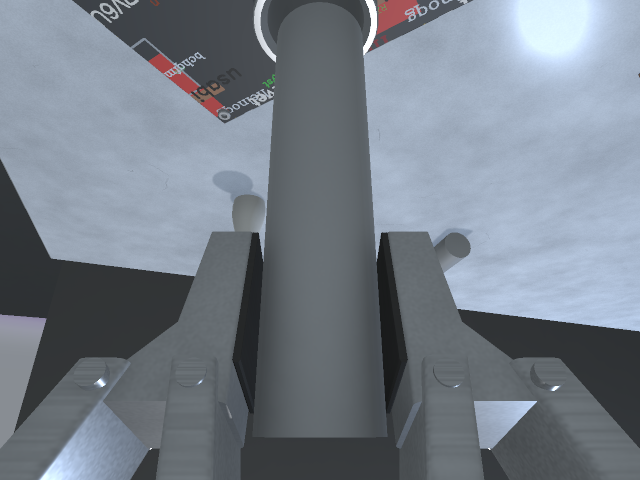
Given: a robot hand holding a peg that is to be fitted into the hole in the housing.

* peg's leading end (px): [320, 42]
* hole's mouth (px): [315, 27]
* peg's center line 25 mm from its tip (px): [320, 105]
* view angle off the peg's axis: 39°
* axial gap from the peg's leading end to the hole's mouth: 0.62 cm
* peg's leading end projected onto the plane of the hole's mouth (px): [320, 28]
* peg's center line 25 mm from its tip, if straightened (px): [320, 105]
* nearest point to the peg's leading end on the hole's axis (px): [315, 41]
